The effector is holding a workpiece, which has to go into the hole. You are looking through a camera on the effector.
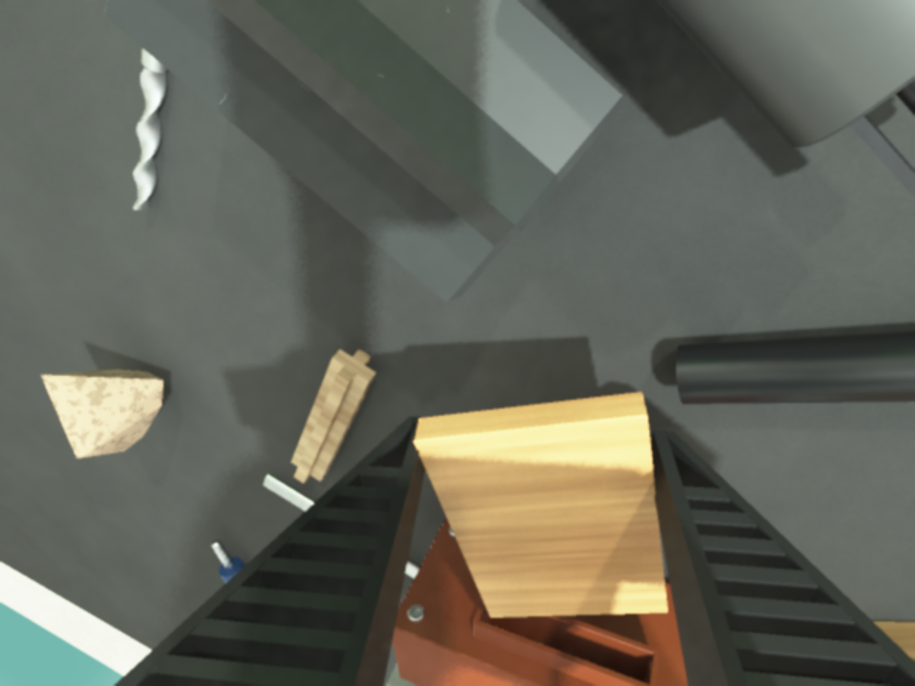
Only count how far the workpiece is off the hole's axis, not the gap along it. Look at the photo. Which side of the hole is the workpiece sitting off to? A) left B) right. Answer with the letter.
B

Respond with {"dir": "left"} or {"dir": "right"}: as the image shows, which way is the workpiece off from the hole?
{"dir": "right"}

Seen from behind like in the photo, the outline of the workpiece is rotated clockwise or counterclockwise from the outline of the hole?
counterclockwise

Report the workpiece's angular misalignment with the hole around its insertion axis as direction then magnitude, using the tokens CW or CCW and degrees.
CCW 16

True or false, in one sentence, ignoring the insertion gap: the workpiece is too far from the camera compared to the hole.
True, it is too far from the camera.

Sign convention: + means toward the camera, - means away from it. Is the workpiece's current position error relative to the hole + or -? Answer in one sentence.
The error is -.

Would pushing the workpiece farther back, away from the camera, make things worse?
Yes

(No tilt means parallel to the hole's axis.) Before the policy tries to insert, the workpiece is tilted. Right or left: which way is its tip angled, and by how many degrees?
Right, 12 degrees

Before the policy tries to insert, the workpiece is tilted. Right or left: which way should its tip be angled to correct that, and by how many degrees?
Left, 12 degrees

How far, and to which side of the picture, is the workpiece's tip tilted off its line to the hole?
12° to the right
